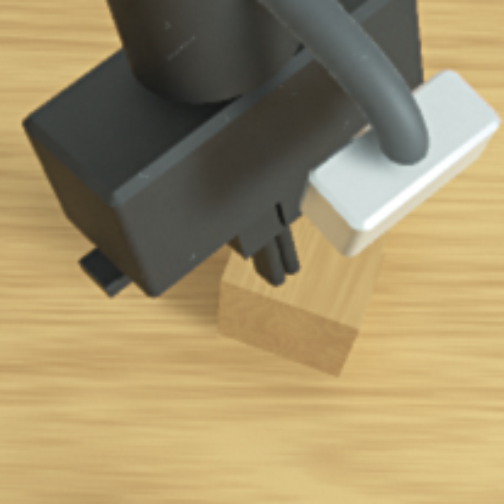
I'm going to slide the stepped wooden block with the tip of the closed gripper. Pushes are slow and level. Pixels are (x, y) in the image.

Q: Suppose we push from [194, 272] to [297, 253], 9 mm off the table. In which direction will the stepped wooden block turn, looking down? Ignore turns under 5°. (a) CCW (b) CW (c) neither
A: b
